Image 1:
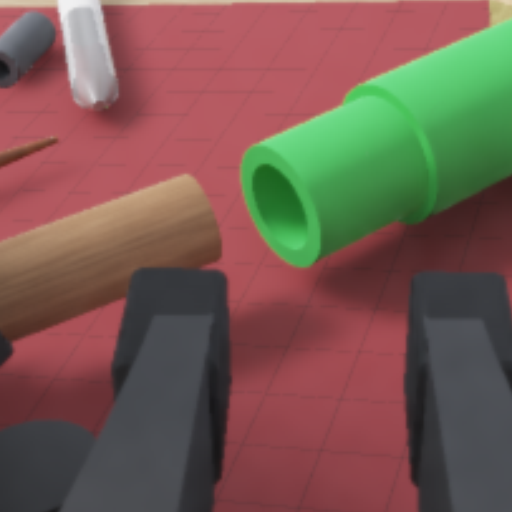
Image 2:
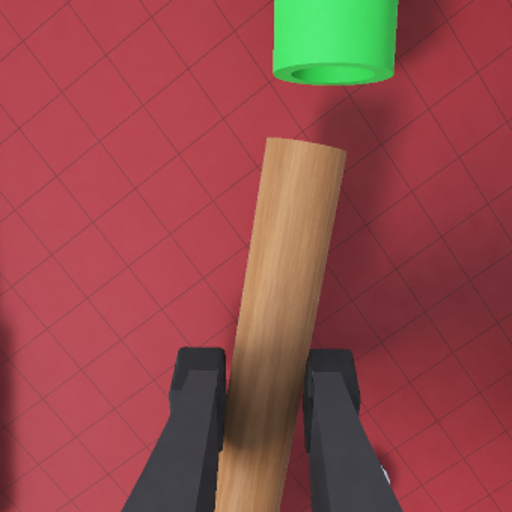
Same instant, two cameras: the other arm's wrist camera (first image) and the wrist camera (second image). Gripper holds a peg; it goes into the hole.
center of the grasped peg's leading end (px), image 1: (201, 217)
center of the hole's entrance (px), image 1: (279, 207)
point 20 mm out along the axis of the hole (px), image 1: (175, 257)
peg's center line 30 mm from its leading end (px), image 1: (20, 286)
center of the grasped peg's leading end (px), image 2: (306, 145)
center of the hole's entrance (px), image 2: (332, 75)
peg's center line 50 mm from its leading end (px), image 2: (262, 405)
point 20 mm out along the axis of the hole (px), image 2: (328, 192)
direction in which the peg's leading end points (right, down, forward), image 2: [0.16, -0.95, -0.26]
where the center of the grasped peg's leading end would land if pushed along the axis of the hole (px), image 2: (309, 72)
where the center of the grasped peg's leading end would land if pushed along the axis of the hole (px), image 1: (262, 189)
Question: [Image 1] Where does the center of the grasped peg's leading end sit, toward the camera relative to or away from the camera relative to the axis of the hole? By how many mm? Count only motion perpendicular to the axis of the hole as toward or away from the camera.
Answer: away, 3 mm
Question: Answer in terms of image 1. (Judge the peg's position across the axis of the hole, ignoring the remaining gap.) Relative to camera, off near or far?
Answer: Far
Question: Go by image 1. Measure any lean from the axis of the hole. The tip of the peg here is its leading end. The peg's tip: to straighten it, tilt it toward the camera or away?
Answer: Away, by 8°.
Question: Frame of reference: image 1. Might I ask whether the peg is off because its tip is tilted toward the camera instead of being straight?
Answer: Yes
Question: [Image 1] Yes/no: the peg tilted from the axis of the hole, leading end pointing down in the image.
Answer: yes
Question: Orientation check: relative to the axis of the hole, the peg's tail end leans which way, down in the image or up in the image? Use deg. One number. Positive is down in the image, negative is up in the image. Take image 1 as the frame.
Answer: -4
